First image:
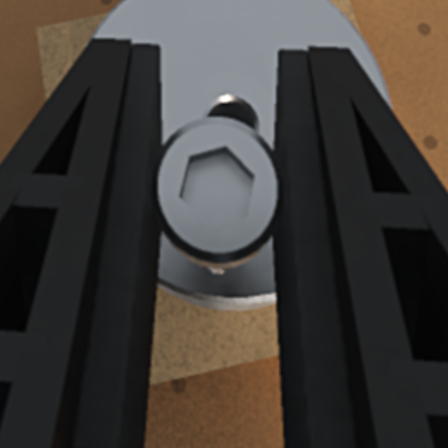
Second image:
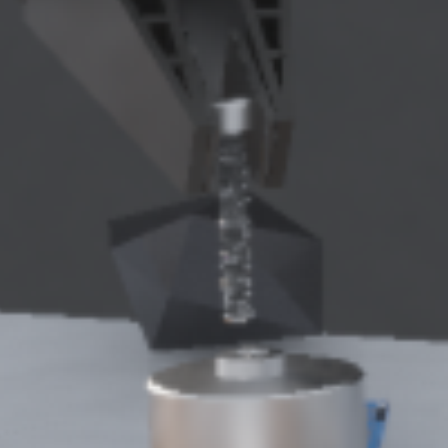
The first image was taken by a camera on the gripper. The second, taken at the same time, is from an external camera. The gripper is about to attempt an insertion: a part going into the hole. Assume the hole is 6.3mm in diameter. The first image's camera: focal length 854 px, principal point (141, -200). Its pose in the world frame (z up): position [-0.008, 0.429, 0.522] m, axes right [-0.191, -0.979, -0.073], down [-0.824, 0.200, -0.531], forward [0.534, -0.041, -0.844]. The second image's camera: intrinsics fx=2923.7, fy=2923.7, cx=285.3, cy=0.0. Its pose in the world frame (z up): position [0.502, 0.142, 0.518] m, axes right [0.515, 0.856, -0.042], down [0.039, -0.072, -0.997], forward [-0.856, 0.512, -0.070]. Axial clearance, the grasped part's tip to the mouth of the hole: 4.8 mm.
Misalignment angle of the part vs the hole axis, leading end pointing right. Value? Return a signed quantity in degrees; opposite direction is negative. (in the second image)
0

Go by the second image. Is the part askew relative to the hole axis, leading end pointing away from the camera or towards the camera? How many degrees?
0°

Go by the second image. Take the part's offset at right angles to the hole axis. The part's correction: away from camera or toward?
Toward the camera.

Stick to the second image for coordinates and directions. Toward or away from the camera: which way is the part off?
Away from the camera

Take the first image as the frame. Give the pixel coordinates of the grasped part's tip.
(216, 243)

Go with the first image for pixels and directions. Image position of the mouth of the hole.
(230, 125)

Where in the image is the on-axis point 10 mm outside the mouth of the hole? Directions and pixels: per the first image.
(231, 107)

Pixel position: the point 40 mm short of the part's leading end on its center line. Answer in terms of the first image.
(217, 193)

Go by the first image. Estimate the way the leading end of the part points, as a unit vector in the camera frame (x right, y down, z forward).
[0.07, 0.53, 0.84]

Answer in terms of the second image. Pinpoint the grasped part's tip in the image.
(238, 317)

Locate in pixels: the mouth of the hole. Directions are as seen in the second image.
(250, 354)

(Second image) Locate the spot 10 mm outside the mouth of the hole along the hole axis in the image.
(248, 303)

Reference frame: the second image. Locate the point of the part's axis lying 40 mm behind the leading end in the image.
(229, 118)

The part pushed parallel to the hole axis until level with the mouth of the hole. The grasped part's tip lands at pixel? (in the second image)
(239, 341)

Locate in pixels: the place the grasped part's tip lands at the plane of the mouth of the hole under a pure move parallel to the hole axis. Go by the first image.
(216, 247)

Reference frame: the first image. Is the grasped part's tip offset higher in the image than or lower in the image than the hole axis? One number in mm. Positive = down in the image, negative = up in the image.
+13.5

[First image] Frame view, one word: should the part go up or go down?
up

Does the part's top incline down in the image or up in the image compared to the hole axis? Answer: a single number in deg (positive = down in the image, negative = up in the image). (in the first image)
0
